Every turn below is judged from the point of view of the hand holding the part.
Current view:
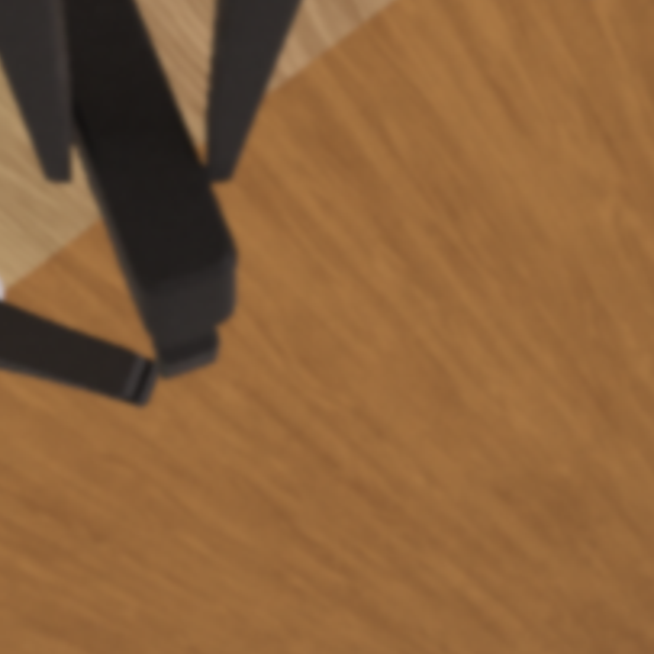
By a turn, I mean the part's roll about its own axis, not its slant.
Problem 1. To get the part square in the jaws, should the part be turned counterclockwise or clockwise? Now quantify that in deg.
Clockwise, 20 degrees
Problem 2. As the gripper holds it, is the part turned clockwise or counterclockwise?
Counterclockwise
